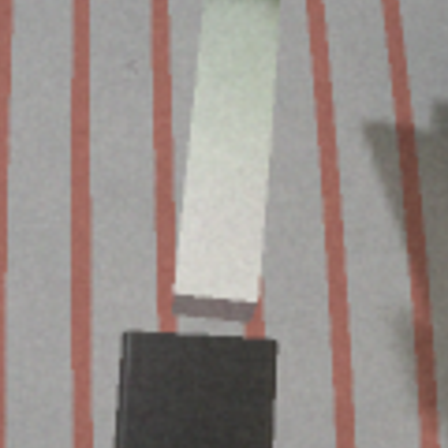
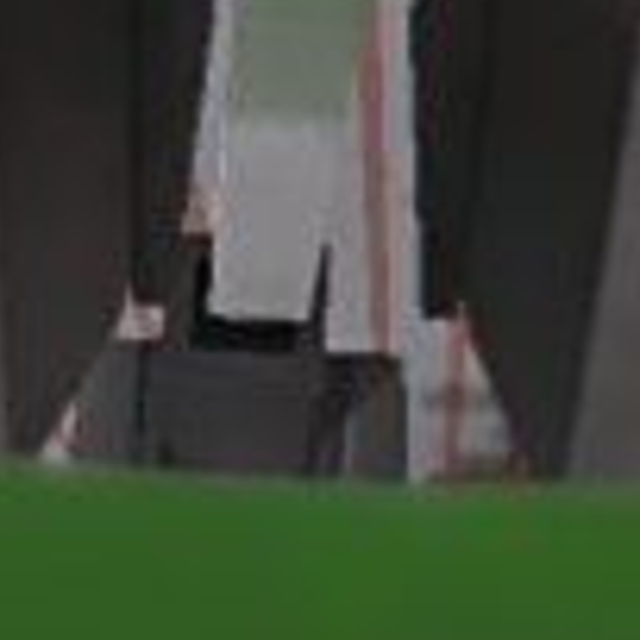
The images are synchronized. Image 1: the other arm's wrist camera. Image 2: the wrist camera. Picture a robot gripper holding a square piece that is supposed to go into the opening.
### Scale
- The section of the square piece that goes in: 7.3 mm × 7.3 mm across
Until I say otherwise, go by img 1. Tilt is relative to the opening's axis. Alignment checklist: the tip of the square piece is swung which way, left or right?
left
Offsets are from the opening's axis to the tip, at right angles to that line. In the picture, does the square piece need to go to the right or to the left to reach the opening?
It needs to go to the left.
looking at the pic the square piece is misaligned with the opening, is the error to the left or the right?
to the right
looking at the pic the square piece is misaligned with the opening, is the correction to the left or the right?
to the left
